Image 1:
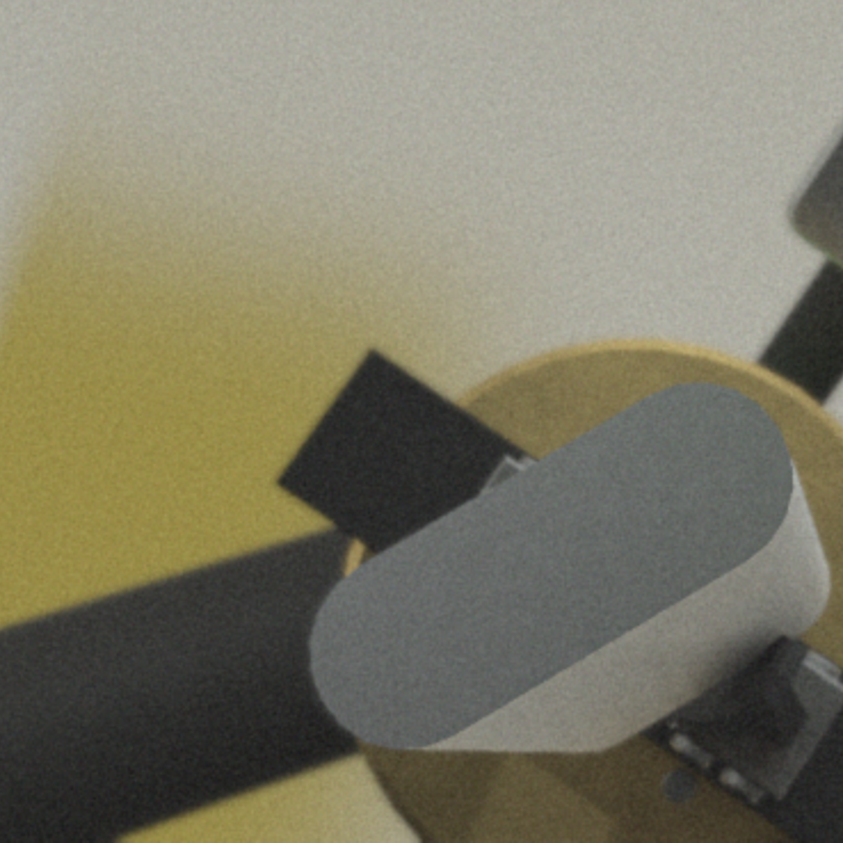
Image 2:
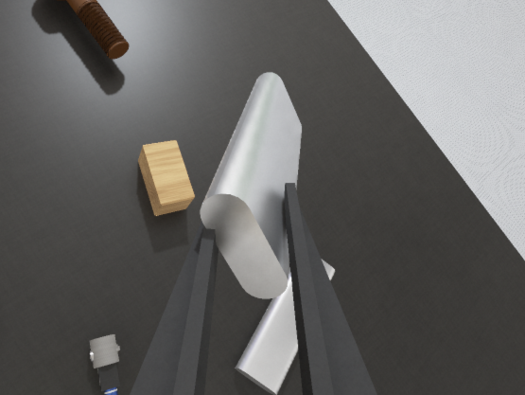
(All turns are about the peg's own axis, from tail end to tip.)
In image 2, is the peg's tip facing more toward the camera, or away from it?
Away
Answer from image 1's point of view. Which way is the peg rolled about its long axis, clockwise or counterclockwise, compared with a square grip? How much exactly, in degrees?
Clockwise, 25°
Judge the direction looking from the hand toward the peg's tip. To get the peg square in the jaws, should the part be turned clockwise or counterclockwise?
Clockwise
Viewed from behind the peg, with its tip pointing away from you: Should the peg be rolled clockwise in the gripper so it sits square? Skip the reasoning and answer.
Yes
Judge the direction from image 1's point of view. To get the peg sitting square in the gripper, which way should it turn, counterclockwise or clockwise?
Counterclockwise
